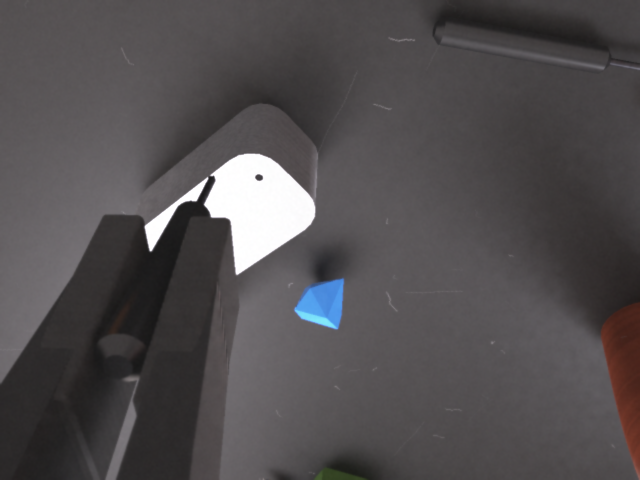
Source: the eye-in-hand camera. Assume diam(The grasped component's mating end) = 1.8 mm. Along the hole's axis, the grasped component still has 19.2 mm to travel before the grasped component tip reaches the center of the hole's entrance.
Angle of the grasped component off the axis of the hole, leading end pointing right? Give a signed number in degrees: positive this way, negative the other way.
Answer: 3

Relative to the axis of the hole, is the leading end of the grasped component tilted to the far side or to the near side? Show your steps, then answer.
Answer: If it were straight, the grasped component would be seen about 34° from end-on
It's seen about 22° from end-on
Its back end leans 34 - 22 = 12° to the near side, so its leading end points to the far side
So: Far side

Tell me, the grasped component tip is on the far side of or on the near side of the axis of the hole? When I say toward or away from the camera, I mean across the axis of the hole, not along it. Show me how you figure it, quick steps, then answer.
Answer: Leading end at x=214, y=175, hole at x=259, y=177
Gap along the axis ≈ 19.2 mm
Pushed straight in, it lands at x=226, y=132
Its miss has a component of 35.7 px to the near side
Scale that way ≈ 3.42 px/mm
Offset = 35.7 / 3.42 = 10.4 mm
So: Near side

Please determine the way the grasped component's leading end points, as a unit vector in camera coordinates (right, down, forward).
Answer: [0.01, -0.43, 0.90]

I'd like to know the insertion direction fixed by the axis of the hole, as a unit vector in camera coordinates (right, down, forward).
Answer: [0.02, -0.62, 0.78]

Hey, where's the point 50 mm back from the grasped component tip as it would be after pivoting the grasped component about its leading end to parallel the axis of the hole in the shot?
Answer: x=163, y=349

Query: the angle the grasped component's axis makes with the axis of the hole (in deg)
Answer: 13 deg
